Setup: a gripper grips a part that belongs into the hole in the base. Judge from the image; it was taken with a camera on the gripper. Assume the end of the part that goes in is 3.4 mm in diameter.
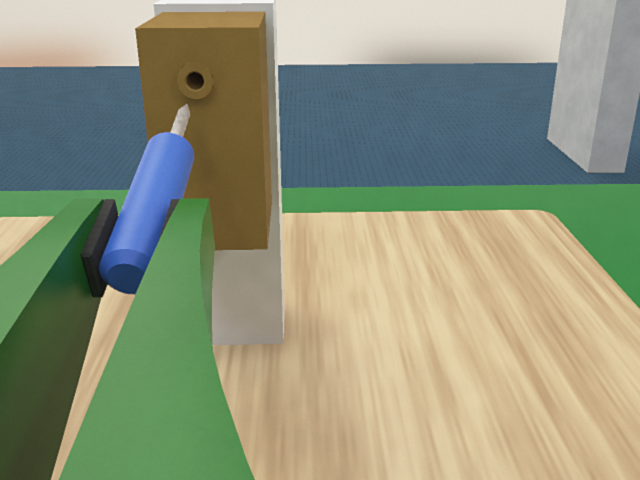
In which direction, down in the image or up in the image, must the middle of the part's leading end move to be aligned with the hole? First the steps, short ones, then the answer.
Leading end at (186, 104), hole at (194, 81)
Gap along the axis ≈ 2.3 mm
Pushed straight in, it lands at (188, 103)
Its miss has a component of 21.7 px down in the image
Scale that way ≈ 3.55 px/mm
Offset = 21.7 / 3.55 = 6.1 mm
Answer: Up
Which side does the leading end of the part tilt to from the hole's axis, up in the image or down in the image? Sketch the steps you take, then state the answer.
Leading end at (186, 104)
50 mm back along its center line: (152, 206)
If it were straight, that would be at (152, 158)
The difference has a component of 50.4 px down in the image
At about 4.35 px/mm, that's 50.4 / 4.35 = 11.6 mm
Its back end leans asin(11.6 / 50) = 13° that way, so its leading end points up in the image
Answer: Up
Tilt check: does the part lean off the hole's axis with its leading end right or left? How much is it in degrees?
Right, 2°
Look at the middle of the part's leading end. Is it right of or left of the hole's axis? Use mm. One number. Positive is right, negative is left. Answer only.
-2.4
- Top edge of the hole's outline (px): (194, 72)
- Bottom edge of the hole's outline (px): (195, 90)
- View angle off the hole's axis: 14°
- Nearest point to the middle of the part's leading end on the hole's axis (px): (193, 82)
